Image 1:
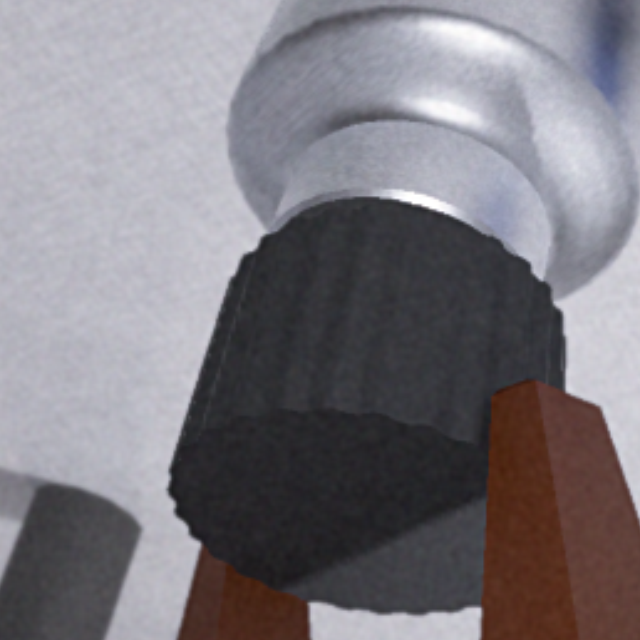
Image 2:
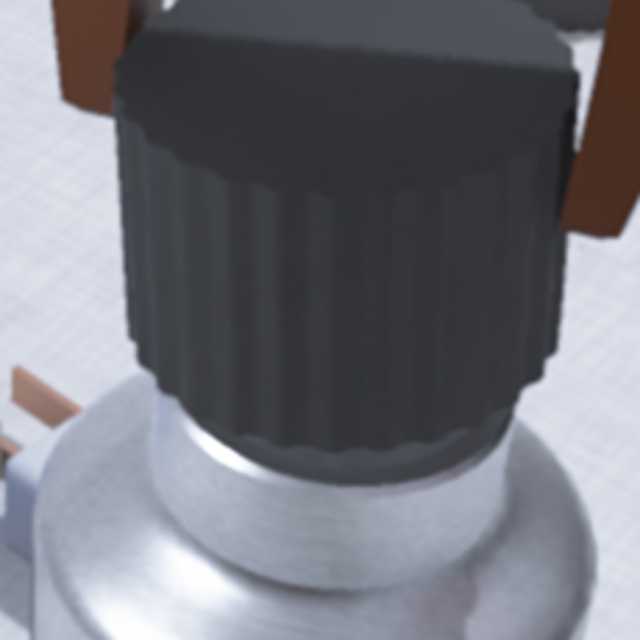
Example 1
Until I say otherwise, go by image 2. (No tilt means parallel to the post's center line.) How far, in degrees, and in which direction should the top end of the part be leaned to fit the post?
6° to the right

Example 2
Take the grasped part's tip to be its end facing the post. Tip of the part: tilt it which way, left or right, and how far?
6° to the left

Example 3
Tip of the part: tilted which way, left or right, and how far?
6° to the right

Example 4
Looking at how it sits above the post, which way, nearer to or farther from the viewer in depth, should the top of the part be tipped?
Toward the viewer

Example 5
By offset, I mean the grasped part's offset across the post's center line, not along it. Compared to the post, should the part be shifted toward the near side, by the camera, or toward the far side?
Toward the near side, 1.0 mm.
